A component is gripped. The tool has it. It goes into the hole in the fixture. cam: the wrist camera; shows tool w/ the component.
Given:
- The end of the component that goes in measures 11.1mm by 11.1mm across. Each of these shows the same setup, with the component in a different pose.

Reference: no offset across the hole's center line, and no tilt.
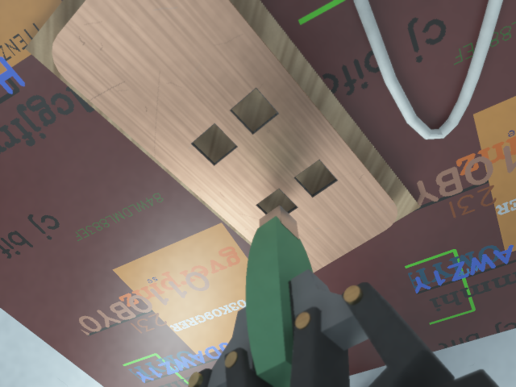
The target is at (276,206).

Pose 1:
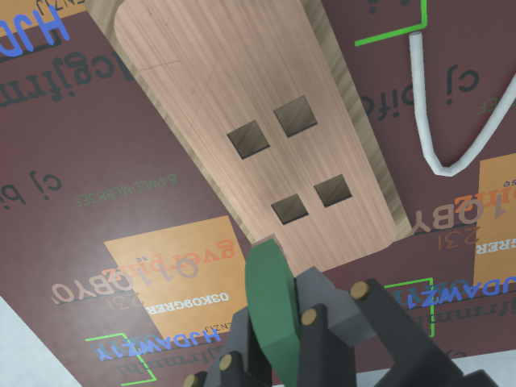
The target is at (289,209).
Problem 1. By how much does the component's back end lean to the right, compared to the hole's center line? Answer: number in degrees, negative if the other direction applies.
+5
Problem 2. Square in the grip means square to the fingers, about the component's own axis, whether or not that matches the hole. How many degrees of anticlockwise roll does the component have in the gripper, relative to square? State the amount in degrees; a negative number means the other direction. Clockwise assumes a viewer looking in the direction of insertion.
-13
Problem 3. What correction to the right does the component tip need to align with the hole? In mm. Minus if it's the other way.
+10.9
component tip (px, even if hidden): (268,248)
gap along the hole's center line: 16.4 mm

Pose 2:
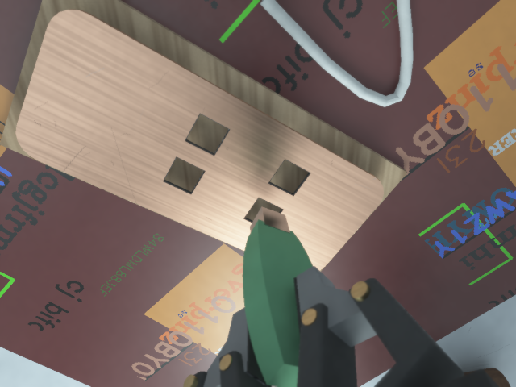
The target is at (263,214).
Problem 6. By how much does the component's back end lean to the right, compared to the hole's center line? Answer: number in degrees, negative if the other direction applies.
+3
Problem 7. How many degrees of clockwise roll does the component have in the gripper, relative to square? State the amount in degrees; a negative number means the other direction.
-22
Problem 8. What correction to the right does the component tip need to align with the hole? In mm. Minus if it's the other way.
-1.3
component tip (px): (267,220)
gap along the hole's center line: 11.5 mm

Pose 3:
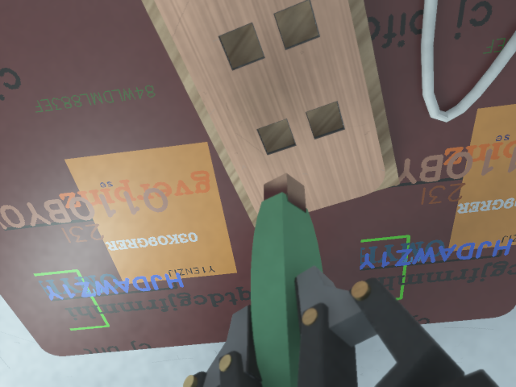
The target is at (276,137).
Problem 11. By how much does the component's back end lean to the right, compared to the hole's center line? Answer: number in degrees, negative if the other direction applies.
-4
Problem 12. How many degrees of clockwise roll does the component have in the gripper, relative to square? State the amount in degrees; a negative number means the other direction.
-3
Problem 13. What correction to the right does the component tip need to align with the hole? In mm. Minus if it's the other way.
-0.6
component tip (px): (283,184)
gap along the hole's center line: 23.3 mm

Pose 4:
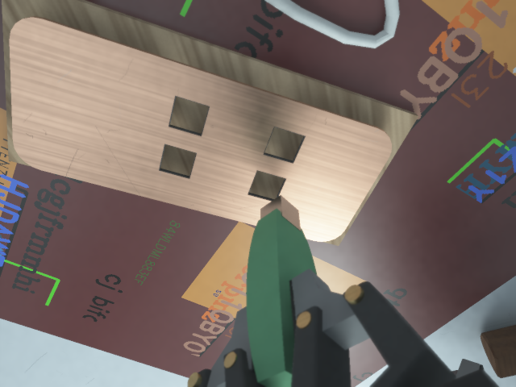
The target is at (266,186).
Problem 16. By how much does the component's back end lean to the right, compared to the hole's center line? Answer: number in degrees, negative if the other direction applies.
0
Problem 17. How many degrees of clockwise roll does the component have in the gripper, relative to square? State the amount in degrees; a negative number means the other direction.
-2
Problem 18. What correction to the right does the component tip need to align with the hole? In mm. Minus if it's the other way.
-4.8
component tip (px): (279,208)
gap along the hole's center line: 12.6 mm

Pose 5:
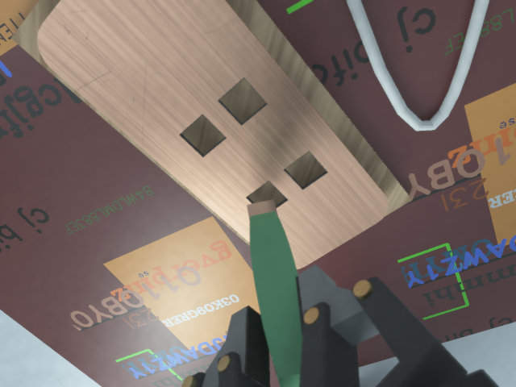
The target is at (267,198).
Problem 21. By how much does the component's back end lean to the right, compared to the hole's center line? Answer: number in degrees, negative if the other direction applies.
+7
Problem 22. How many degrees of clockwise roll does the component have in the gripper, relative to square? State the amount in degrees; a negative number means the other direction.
+32
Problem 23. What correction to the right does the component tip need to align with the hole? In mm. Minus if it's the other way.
+2.2
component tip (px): (262,211)
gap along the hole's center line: 11.0 mm

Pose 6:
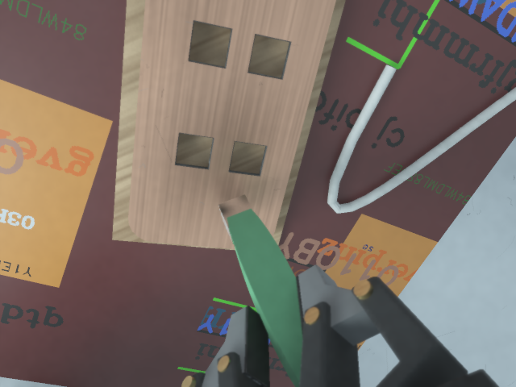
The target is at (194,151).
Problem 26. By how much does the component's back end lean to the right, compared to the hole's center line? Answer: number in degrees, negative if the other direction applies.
+12
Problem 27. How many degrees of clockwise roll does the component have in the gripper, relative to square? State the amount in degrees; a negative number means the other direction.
+33
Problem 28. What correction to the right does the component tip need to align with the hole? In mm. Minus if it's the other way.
-12.0
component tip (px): (233,207)
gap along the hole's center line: 7.9 mm

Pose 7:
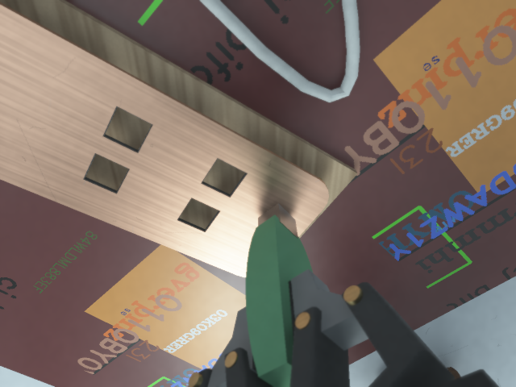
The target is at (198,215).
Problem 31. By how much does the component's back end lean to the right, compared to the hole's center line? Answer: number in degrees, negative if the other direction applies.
-2
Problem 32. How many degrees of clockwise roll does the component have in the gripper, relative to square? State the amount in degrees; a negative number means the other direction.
0
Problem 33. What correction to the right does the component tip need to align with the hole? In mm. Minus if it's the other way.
-32.4
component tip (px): (276,217)
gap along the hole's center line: 1.1 mm
